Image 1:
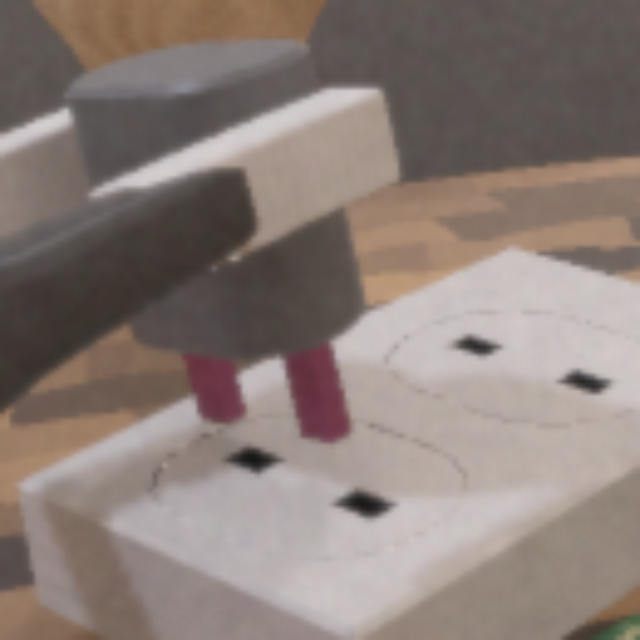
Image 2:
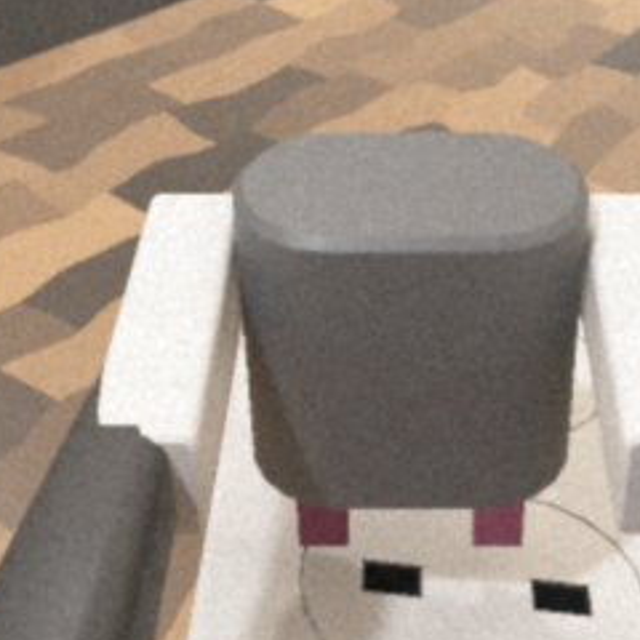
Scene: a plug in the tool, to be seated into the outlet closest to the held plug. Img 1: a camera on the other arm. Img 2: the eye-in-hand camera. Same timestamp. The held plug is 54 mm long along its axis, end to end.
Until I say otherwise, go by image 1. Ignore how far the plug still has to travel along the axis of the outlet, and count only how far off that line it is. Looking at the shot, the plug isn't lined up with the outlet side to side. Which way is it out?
Left

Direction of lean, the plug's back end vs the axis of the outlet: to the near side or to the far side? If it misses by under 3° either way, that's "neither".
far side

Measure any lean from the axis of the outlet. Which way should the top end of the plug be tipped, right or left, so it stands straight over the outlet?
It should be tipped right.

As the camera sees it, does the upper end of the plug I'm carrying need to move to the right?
Yes

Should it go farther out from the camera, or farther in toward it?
Farther in toward the camera, 9.0 mm.

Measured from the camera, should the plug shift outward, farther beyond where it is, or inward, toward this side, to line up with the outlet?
Inward
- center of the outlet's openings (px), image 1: [307, 481]
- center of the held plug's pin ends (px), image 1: [274, 427]
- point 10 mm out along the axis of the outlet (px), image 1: [302, 416]
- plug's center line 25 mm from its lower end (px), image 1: [232, 264]
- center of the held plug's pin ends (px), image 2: [410, 537]
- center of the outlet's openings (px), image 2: [477, 588]
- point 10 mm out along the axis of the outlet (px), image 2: [492, 530]
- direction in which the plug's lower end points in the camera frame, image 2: [0.00, 0.84, 0.54]
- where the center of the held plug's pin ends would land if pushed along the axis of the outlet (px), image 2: [405, 562]
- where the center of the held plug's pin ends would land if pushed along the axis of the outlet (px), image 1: [277, 454]

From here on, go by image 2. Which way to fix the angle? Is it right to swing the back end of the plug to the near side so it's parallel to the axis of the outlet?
no

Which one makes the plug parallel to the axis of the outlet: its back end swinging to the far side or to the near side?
far side
